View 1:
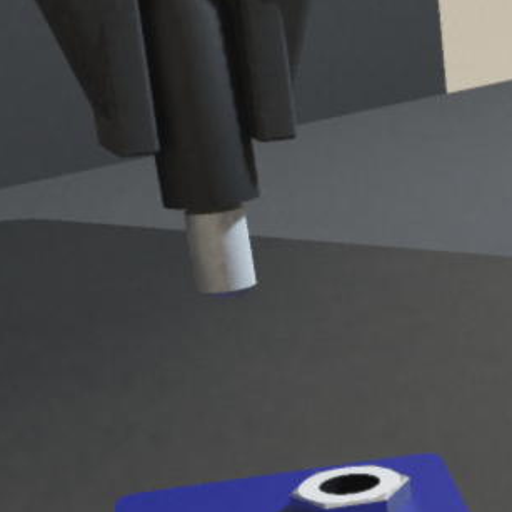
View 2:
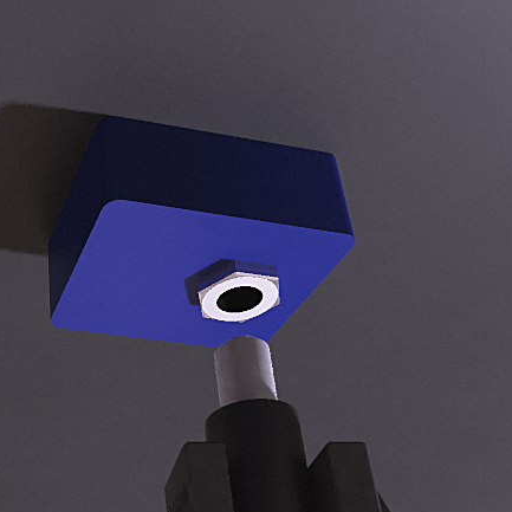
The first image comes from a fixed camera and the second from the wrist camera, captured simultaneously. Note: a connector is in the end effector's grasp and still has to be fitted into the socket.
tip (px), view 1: (228, 294)
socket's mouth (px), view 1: (349, 484)
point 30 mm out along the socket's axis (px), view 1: (325, 280)
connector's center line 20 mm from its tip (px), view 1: (205, 159)
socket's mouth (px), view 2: (239, 299)
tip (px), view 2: (240, 346)
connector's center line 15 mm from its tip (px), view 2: (251, 427)
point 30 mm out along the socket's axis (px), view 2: (260, 435)
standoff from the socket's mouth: 25.2 mm
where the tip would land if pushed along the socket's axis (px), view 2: (221, 223)
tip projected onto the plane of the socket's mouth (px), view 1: (250, 454)

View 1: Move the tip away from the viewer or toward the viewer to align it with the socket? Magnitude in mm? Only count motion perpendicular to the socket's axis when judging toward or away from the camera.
19.4 mm toward

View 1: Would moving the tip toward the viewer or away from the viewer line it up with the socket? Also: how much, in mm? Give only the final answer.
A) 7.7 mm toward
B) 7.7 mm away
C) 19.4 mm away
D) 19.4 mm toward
D

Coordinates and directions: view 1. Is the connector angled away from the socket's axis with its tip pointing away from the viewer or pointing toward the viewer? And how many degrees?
1° toward
